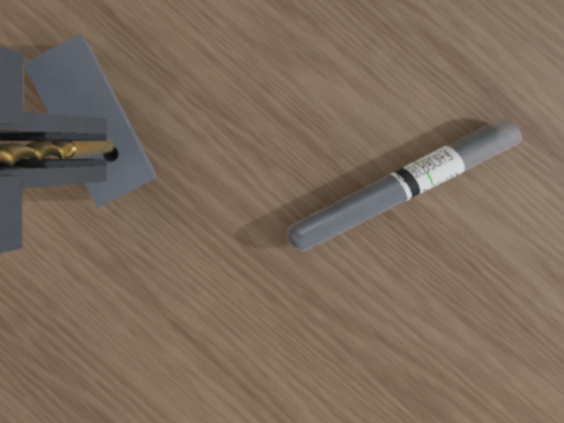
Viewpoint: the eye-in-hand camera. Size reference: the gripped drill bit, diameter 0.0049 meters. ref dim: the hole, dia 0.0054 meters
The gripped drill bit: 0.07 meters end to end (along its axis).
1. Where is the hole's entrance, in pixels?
x=110, y=153

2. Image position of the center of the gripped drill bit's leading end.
x=107, y=145

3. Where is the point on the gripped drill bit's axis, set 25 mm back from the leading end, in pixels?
x=76, y=148

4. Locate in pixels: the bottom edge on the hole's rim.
x=110, y=161

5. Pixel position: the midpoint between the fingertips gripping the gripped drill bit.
x=71, y=149

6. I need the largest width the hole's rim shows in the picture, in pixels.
16

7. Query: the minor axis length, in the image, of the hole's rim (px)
16

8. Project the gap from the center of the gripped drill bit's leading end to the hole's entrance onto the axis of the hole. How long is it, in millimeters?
Unclear from nearly end-on: probably 0 to 10 mm. A look from the side would settle it.

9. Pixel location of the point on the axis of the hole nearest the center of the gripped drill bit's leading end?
x=109, y=154

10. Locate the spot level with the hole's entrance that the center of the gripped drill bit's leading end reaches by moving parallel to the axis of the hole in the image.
x=108, y=145

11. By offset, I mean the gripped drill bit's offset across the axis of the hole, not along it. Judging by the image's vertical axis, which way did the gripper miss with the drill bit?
Up

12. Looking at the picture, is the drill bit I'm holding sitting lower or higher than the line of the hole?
higher

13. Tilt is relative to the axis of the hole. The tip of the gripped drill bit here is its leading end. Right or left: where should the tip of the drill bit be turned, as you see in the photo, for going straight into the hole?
left

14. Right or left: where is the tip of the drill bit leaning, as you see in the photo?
right
